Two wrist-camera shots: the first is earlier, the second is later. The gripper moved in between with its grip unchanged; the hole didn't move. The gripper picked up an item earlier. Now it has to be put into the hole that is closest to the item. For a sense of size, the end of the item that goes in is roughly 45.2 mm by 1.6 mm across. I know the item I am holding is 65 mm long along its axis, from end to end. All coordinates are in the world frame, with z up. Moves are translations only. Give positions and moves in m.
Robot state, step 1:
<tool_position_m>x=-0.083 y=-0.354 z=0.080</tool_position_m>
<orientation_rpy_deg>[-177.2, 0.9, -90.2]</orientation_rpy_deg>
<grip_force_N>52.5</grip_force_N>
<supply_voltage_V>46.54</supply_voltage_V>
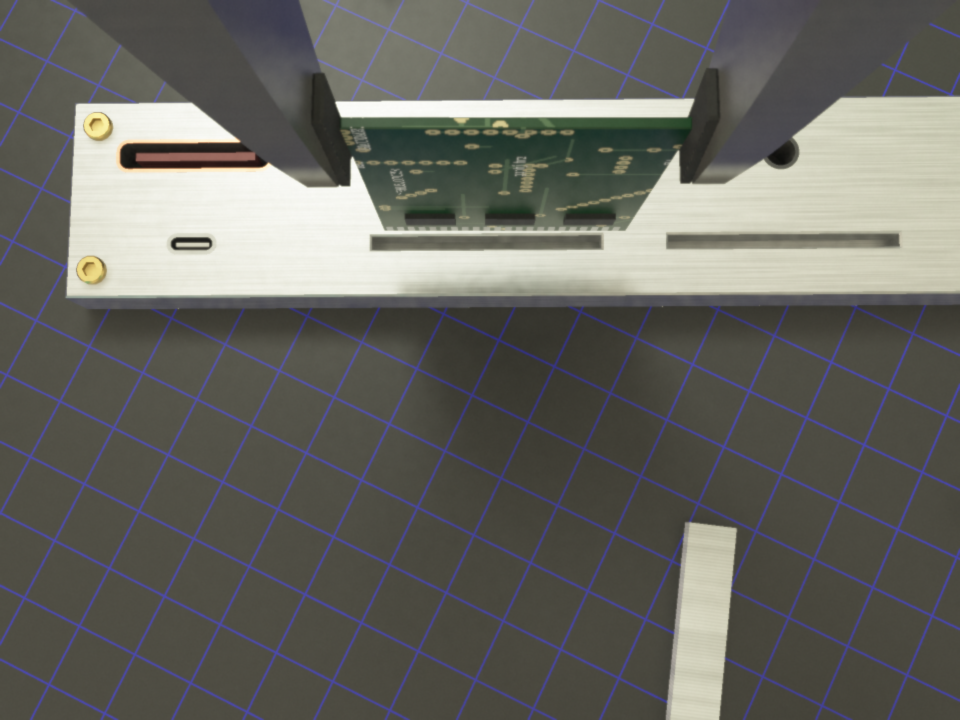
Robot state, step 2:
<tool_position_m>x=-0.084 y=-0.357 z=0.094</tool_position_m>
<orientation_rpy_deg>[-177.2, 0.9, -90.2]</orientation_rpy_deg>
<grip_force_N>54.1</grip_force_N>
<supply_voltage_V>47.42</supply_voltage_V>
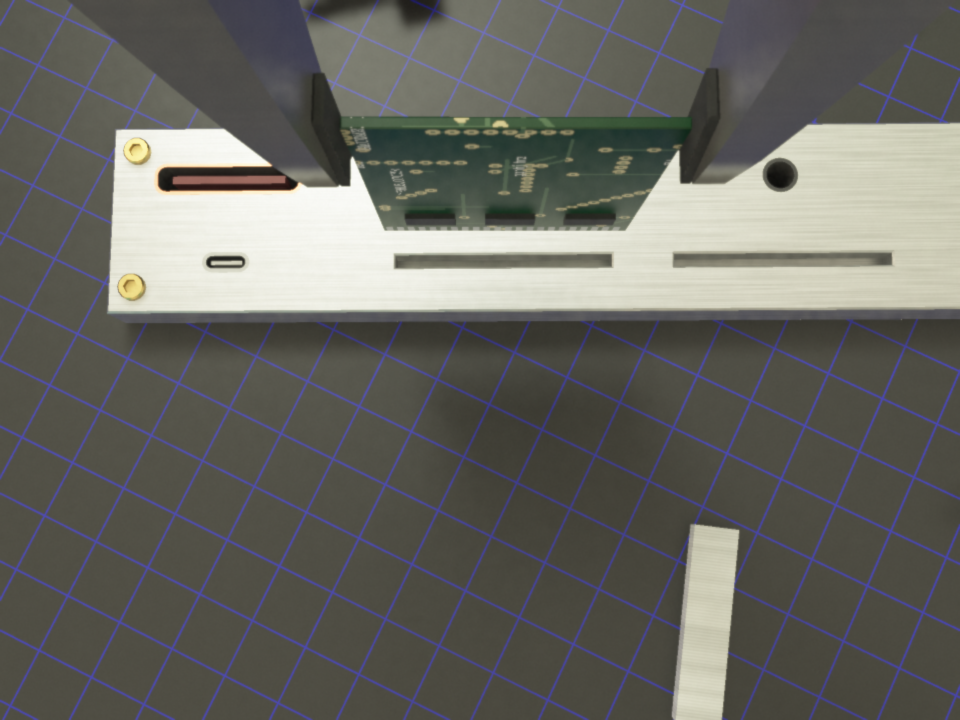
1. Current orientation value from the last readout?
[-177.2, 0.9, -90.2]

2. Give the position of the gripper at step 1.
x=-0.083 y=-0.354 z=0.080

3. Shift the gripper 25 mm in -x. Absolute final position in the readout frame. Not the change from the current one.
x=-0.109 y=-0.357 z=0.094
